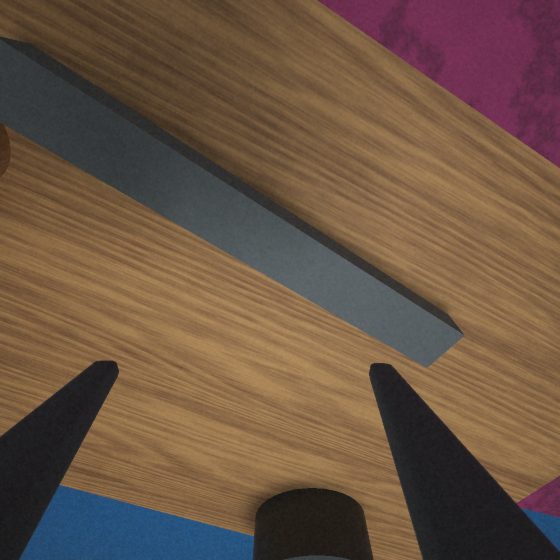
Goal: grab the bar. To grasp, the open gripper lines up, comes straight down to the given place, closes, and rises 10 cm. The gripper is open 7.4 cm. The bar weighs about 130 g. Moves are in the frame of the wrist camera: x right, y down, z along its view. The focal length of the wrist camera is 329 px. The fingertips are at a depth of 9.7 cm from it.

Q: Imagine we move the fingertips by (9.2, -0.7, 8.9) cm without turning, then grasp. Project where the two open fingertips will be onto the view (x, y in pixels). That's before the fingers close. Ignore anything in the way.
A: (358, 312) and (489, 314)

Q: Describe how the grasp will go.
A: A finger hits the bar on the way in.
